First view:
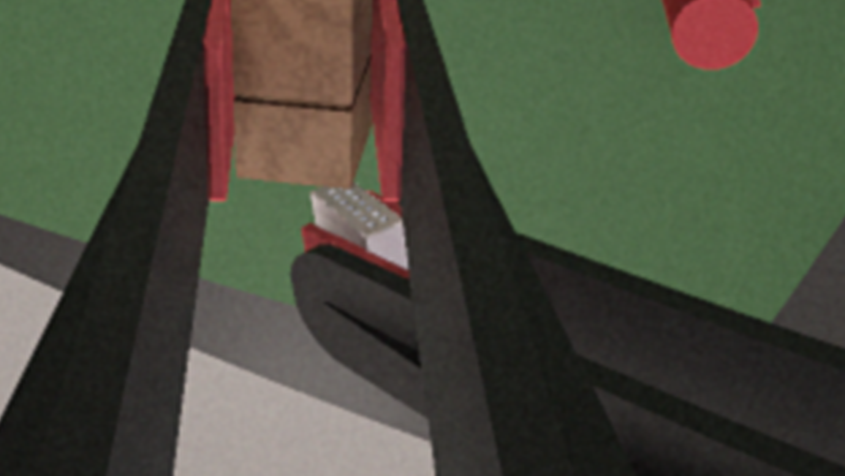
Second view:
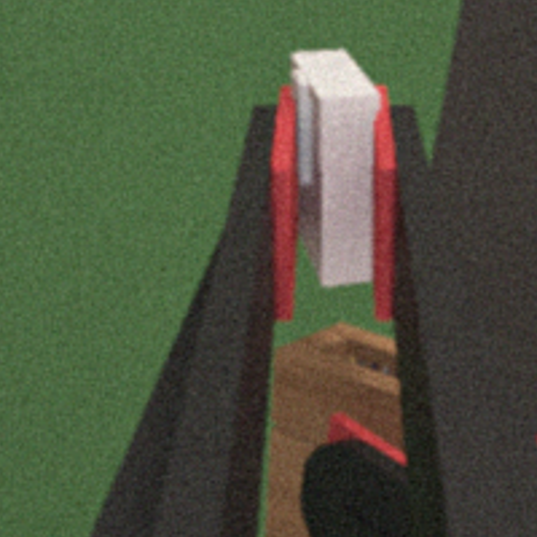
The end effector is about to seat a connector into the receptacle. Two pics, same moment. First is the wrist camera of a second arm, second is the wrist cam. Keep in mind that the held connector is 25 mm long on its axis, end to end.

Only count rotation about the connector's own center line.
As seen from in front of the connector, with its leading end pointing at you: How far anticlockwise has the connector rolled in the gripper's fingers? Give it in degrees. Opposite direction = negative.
-12
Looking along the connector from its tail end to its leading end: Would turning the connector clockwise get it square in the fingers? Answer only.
yes
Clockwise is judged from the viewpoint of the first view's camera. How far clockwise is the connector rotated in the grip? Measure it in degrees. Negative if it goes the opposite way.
12
